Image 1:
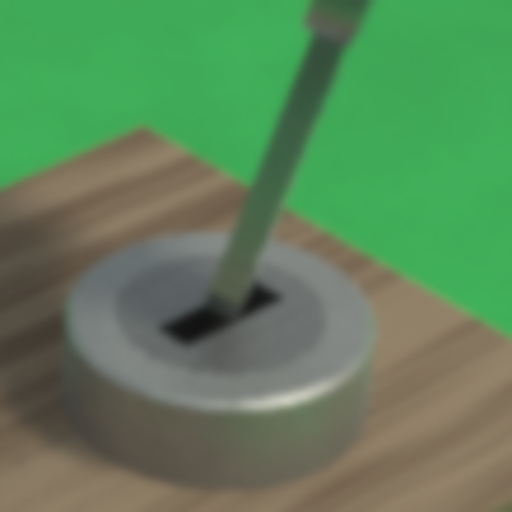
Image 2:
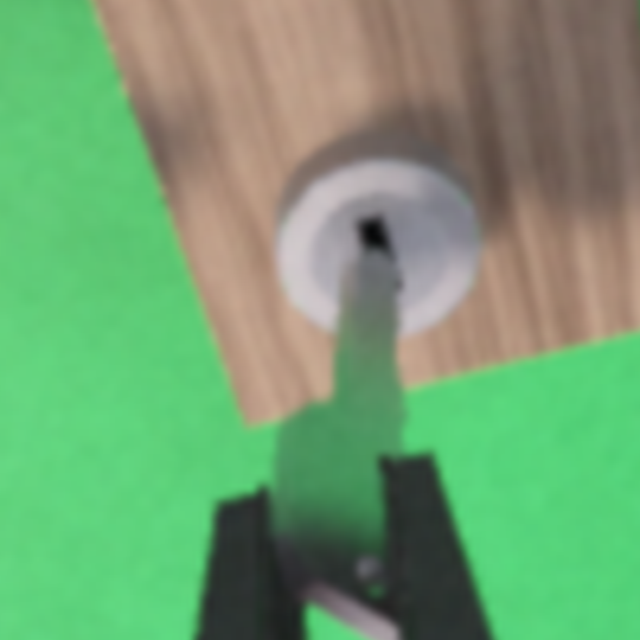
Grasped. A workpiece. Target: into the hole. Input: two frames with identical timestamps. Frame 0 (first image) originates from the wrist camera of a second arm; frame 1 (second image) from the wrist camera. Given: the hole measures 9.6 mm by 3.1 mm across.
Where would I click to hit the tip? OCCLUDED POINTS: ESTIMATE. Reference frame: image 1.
(225, 304)

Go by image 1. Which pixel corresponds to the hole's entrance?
(220, 313)

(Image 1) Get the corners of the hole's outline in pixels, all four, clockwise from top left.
(155, 328), (253, 279), (285, 298), (186, 348)

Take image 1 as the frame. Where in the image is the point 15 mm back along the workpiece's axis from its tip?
(298, 124)

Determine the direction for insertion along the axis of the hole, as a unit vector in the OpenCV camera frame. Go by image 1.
[-0.02, 0.83, 0.56]

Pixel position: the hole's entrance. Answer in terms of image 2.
(379, 255)

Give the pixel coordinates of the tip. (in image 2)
(380, 261)

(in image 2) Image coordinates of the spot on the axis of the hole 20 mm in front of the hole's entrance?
(393, 359)

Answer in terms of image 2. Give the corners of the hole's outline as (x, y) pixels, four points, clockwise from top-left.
(354, 220), (383, 213), (404, 290), (375, 297)

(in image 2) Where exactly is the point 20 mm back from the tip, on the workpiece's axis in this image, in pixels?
(371, 405)

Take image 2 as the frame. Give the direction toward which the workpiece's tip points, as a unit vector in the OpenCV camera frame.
[0.08, -0.80, 0.59]

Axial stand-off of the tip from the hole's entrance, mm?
0.6 mm

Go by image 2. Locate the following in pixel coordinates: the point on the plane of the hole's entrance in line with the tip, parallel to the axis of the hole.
(380, 258)

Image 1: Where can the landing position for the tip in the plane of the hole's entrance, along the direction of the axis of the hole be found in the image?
(224, 311)

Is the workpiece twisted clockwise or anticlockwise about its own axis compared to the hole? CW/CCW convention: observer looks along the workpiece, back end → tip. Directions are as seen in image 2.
Anticlockwise

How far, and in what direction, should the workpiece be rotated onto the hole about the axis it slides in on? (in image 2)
31 degrees clockwise

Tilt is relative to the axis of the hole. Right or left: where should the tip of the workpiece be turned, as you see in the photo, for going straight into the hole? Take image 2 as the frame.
left

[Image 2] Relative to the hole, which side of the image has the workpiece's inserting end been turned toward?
Right

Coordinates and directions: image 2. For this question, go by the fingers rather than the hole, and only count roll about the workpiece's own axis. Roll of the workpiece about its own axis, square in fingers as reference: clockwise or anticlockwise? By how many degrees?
32 degrees anticlockwise

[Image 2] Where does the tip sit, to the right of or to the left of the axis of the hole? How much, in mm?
0.0 mm

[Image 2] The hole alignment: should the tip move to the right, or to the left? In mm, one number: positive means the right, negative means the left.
0.0

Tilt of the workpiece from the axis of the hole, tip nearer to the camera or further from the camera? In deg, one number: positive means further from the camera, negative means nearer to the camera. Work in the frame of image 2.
-14

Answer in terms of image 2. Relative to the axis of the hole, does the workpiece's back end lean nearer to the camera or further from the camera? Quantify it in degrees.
14 degrees further
